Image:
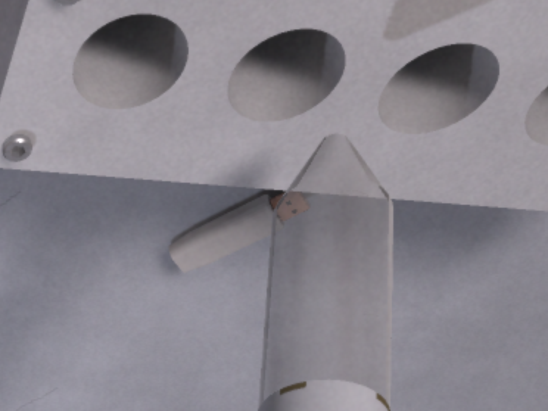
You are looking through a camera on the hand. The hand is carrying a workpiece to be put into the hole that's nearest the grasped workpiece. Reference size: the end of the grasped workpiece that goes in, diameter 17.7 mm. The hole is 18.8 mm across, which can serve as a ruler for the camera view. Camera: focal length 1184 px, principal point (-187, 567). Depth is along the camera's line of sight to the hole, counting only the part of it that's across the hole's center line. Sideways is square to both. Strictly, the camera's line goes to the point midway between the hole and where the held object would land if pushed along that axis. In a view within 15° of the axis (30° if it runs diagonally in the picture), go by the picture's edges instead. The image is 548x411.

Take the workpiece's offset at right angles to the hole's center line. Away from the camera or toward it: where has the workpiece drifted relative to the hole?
Away from it

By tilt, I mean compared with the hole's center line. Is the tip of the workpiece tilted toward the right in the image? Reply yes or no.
yes
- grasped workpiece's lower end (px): (334, 143)
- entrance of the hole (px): (285, 77)
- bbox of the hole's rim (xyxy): [227, 28, 345, 121]
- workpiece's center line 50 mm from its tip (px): (323, 392)
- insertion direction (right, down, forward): [0.00, -0.88, 0.47]
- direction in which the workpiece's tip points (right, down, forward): [0.22, -0.88, 0.42]
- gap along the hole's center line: 14.0 mm
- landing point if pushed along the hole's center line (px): (317, 84)
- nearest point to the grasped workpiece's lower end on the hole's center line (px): (301, 136)
